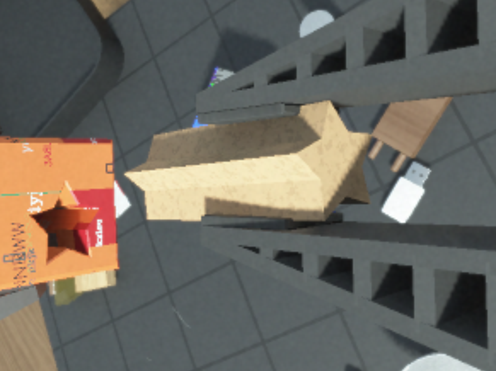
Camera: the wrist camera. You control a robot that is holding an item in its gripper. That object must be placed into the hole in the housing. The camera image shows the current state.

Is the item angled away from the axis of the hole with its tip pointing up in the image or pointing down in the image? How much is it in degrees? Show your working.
Tip at (162, 178)
50 mm back along its center line: (317, 164)
If it were straight, that would be at (344, 169)
The difference has a component of 3.6 px up in the image
At about 5.49 px/mm, that's 3.6 / 5.49 = 0.7 mm
Its rear end leans asin(0.7 / 50) = 1° that way, so its tip points down in the image
Answer: Down, 1°

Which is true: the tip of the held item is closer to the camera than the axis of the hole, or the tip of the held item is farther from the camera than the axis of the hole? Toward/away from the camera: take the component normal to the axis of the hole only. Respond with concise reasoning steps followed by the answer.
Tip at (162, 178), hole at (68, 225)
Gap along the axis ≈ 30.9 mm
Pushed straight in, it lands at (87, 182)
Its miss has a component of 19.2 px farther from the camera
Scale that way ≈ 3.09 px/mm
Offset = 19.2 / 3.09 = 6.2 mm
Answer: Farther

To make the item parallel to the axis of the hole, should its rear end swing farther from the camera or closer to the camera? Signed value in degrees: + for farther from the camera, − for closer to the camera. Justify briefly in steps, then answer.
If it were straight, the item would be seen about 42° from end-on
It's seen about 33° from end-on
Its rear end leans 42 - 33 = 9° closer to the camera, so its tip points farther from the camera
Answer: 9

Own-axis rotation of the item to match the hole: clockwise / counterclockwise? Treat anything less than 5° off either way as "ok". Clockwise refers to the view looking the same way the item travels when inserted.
Clockwise

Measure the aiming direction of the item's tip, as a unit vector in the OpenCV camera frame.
[-0.62, 0.06, 0.78]

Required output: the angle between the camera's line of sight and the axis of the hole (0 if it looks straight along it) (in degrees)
34°
